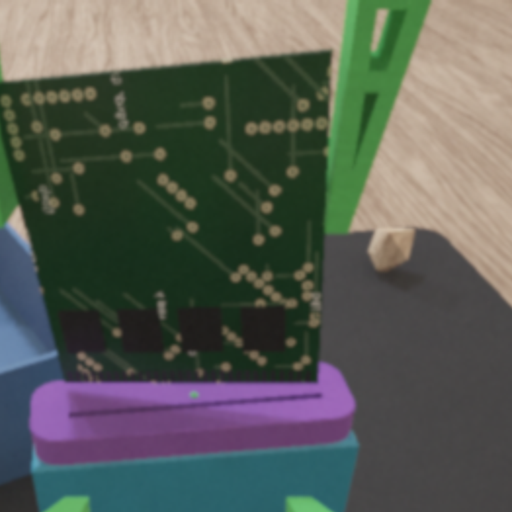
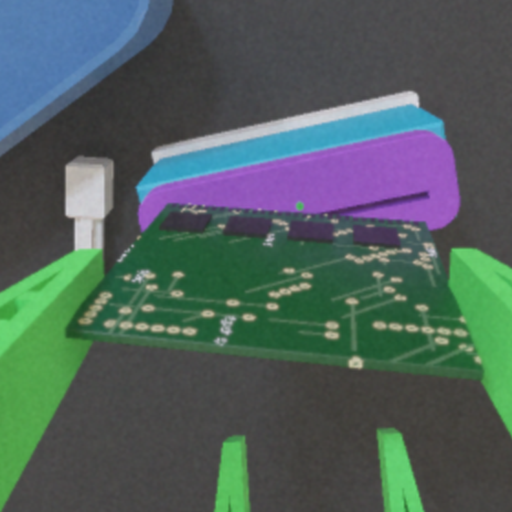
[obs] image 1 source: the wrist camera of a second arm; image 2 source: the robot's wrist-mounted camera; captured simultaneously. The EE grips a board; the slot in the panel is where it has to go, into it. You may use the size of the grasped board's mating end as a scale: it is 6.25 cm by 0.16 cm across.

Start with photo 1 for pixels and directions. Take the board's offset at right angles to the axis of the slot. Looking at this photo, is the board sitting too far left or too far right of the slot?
It's sitting too far left.
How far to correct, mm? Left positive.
-2.3 mm
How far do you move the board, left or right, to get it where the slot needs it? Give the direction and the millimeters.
2.3 mm right
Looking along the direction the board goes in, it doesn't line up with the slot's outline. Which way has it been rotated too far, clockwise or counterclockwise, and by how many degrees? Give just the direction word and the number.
clockwise 15
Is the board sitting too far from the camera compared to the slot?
Yes
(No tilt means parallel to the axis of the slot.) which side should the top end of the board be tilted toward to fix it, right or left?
right
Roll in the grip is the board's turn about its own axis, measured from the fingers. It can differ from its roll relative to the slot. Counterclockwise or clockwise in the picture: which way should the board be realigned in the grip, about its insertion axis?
counterclockwise
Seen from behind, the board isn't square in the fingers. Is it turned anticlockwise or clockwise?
clockwise
